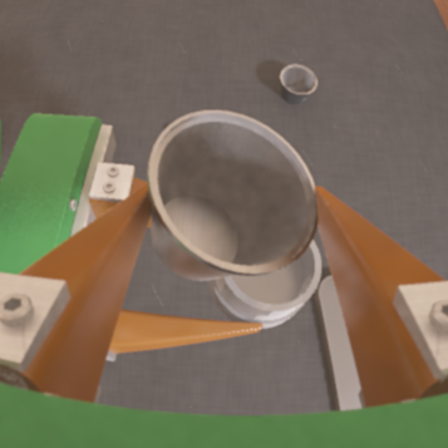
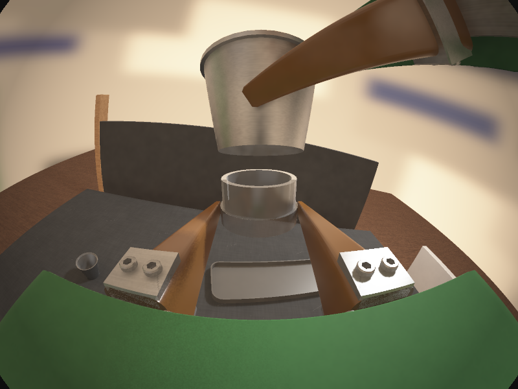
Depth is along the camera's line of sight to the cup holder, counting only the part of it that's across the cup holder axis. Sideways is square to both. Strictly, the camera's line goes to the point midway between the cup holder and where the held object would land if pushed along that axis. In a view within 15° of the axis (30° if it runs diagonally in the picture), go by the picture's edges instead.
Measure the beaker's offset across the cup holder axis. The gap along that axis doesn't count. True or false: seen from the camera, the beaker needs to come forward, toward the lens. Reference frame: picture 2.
False
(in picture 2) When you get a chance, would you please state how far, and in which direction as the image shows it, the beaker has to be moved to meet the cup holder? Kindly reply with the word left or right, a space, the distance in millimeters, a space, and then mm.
left 0.8 mm
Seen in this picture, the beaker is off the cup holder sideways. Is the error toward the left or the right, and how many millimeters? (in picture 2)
Toward the right, 0.8 mm
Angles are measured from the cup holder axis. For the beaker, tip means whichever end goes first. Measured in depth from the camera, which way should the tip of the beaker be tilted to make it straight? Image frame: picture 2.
Away from the camera
